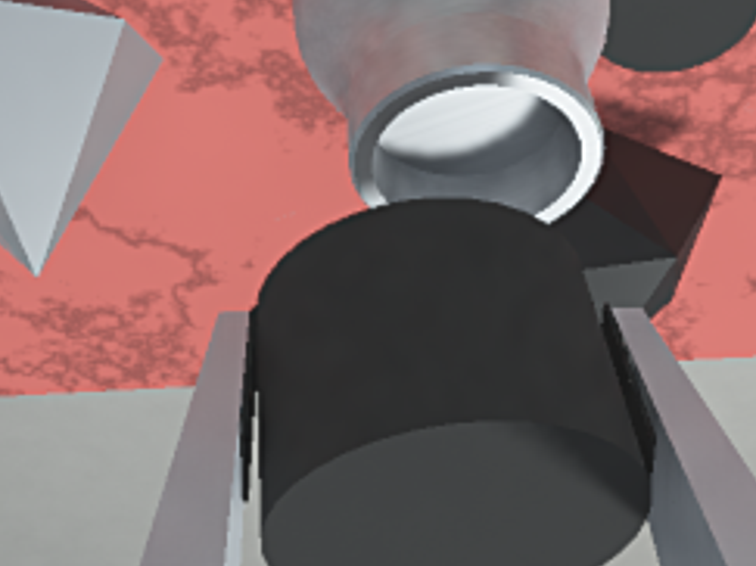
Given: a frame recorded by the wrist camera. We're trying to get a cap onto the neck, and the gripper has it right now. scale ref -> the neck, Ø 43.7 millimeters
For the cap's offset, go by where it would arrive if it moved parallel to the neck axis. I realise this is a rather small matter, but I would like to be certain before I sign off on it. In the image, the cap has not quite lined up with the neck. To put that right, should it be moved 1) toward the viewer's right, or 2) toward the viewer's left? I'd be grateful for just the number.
1
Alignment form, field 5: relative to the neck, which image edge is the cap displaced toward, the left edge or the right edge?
Left edge
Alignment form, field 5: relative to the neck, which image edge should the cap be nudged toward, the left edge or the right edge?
Right edge
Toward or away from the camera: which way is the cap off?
Toward the camera
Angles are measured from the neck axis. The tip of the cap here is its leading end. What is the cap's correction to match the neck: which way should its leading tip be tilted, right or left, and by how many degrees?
Right, 3 degrees
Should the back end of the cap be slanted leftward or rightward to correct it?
It should be slanted leftward.
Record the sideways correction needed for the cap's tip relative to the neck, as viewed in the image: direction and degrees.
Right, 3°
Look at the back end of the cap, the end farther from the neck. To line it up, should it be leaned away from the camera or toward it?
Toward it
